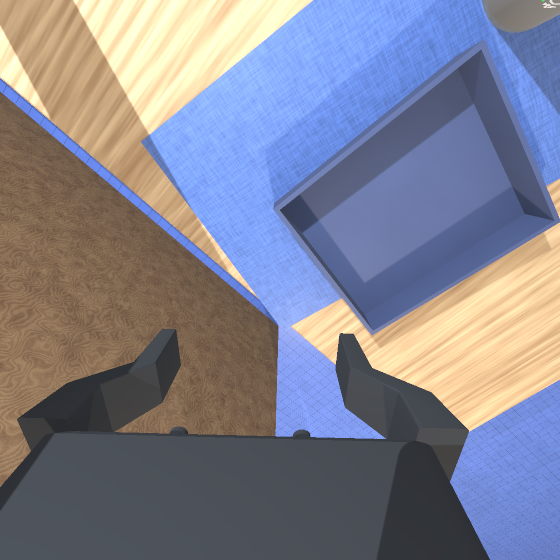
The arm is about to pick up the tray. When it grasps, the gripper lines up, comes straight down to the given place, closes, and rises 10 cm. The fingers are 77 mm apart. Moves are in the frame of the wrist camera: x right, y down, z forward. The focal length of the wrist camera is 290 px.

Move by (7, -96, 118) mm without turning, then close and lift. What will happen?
It's held firmly, and lifts cleanly.

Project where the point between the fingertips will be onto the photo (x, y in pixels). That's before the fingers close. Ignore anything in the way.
(276, 210)

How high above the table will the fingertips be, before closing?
20 mm
